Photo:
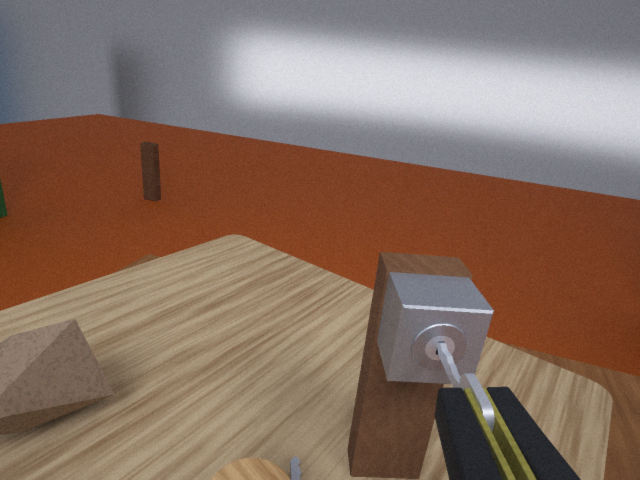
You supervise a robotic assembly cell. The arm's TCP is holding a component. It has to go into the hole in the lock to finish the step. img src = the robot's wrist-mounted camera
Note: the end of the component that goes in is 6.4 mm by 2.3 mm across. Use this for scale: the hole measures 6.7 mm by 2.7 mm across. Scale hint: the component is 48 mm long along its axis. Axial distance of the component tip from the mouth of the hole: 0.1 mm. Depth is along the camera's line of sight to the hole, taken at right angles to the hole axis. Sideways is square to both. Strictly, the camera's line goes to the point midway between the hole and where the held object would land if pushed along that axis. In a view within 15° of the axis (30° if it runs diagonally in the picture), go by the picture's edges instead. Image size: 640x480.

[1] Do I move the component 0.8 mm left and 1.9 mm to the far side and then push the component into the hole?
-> No. Twist the component 4.9° clockwise, as seen from its back end. Then make that move, and slide it straight in.
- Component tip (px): (440, 344)
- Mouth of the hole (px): (439, 348)
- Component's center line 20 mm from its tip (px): (455, 377)
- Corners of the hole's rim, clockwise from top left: (438, 341), (444, 341), (441, 354), (435, 354)
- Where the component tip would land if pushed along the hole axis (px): (440, 344)
